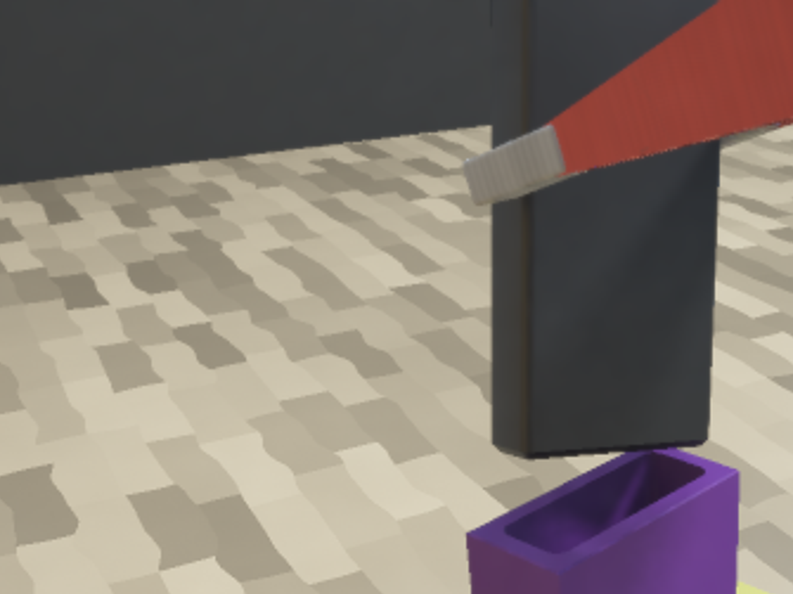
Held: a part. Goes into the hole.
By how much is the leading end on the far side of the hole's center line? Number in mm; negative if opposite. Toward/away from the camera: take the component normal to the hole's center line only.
+5

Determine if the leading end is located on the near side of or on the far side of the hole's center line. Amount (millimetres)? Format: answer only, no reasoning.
5 mm to the far side

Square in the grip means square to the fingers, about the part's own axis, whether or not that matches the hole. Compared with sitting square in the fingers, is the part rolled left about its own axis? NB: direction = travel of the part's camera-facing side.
Yes

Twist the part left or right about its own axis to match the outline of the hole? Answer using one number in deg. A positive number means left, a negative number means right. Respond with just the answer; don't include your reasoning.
-14

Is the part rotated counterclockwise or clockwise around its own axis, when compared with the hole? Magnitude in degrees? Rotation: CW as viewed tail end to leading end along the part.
14 degrees clockwise

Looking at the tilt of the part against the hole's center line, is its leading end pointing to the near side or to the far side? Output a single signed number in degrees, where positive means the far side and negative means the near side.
-16

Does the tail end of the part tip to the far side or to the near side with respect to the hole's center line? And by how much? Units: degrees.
16 degrees to the far side
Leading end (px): [603, 449]
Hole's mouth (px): [608, 499]
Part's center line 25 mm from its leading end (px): [606, 309]
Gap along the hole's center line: 8 mm
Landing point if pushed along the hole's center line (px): [604, 486]
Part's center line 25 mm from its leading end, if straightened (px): [599, 317]
